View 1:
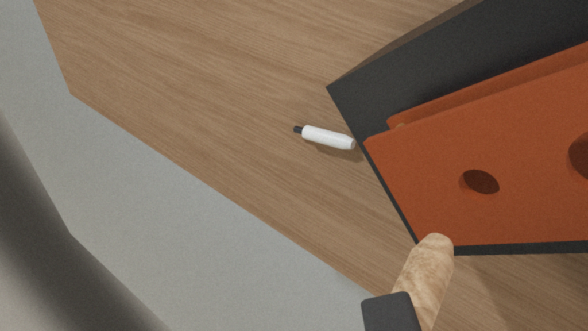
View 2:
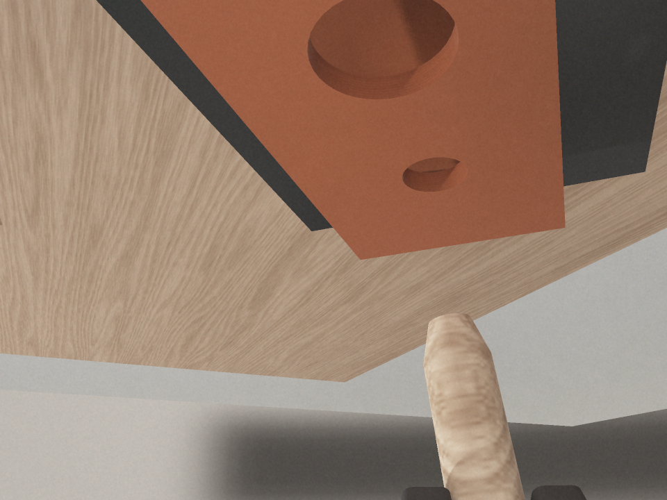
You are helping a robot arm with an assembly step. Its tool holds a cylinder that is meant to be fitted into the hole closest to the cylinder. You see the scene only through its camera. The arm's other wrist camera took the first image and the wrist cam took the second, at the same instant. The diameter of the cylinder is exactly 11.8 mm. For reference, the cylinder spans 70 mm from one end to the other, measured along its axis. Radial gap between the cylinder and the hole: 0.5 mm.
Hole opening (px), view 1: (478, 185)
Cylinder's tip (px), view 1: (439, 242)
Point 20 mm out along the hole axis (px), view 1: (456, 222)
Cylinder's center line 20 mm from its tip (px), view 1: (415, 298)
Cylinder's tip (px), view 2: (449, 321)
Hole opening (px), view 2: (434, 175)
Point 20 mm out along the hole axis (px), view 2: (443, 268)
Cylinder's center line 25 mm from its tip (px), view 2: (479, 468)
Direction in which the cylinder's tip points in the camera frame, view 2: [-0.09, -0.87, 0.48]
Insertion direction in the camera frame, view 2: [-0.01, -0.91, 0.42]
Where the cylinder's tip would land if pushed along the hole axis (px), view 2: (436, 179)
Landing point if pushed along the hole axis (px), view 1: (473, 186)
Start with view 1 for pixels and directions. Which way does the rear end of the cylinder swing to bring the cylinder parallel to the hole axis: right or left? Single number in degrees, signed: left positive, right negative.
6
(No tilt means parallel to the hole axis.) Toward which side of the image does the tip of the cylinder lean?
Left
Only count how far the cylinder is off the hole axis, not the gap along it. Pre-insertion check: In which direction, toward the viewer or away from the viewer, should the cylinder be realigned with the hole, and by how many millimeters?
Toward the viewer, 1.2 mm
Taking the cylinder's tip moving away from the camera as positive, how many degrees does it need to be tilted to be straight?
3°
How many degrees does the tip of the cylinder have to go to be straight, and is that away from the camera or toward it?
3°, away from the camera
